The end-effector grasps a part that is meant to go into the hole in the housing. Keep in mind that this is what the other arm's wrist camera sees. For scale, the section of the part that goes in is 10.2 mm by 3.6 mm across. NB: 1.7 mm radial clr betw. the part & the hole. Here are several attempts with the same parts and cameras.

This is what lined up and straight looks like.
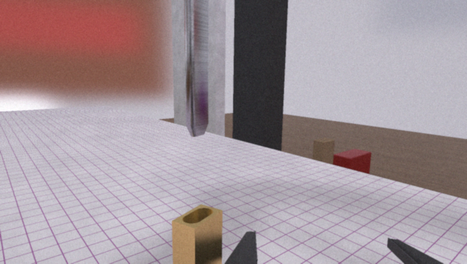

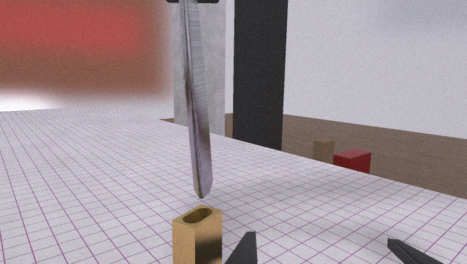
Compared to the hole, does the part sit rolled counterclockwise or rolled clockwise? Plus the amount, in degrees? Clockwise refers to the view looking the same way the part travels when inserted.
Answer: 7° counterclockwise
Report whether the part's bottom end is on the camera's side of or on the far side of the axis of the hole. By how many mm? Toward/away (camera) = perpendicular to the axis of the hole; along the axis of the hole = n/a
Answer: 0.8 mm to the far side
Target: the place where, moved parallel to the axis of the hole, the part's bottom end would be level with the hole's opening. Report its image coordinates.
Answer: (204, 214)
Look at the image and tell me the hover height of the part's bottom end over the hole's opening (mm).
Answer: 7.5

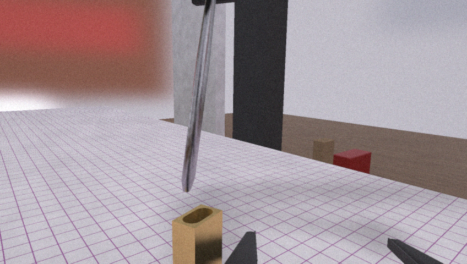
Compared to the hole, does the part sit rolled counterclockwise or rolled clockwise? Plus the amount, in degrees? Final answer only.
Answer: 29° counterclockwise
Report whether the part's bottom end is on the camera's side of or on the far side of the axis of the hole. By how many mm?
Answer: 0.9 mm to the camera's side
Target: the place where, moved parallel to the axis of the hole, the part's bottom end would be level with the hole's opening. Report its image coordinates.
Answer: (187, 216)
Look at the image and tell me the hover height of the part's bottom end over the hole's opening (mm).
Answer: 10.2

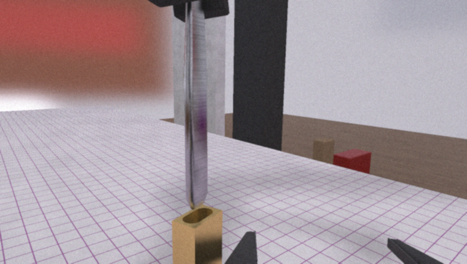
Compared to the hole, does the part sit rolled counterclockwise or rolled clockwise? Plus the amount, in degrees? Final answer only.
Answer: 0°
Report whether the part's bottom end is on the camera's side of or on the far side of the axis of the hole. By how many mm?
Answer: 0.4 mm to the camera's side
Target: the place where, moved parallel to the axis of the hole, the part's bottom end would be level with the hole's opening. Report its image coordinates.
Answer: (197, 215)
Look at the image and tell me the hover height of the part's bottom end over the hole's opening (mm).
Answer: 3.7

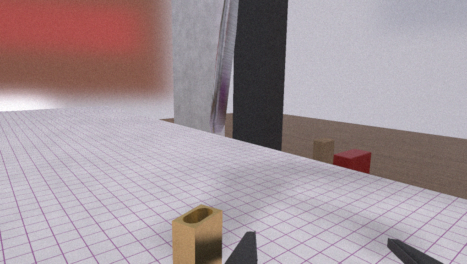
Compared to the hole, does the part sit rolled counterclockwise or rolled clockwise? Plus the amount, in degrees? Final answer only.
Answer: 0°
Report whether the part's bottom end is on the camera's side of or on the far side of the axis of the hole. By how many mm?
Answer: 32.6 mm to the far side
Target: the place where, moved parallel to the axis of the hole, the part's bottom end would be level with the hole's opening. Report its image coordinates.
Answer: (215, 183)
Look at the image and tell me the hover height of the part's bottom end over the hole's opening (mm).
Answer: 24.4

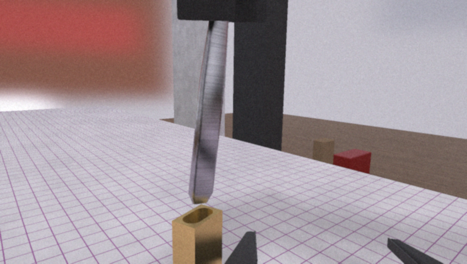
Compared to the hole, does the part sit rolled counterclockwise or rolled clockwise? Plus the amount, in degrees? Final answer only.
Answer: 24° clockwise
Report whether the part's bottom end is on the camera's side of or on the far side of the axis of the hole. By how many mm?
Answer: 5.7 mm to the far side
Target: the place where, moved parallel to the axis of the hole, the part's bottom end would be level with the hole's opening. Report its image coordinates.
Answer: (199, 208)
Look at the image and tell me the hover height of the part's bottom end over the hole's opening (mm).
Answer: 2.4

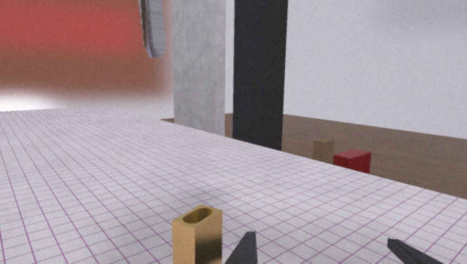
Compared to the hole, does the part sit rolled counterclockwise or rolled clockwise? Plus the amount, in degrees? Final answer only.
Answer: 11° counterclockwise
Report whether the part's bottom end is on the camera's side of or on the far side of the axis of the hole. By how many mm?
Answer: 7.0 mm to the far side
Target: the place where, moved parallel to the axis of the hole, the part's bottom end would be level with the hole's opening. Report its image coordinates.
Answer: (161, 209)
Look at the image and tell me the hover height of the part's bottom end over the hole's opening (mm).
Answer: 55.7

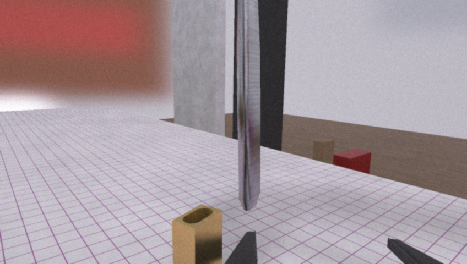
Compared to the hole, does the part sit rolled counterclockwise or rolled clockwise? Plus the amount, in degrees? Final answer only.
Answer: 3° counterclockwise
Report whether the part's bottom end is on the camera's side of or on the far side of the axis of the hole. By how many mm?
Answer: 17.2 mm to the camera's side
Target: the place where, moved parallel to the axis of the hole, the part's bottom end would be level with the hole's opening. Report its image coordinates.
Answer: (249, 240)
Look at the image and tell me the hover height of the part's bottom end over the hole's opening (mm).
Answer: 11.0
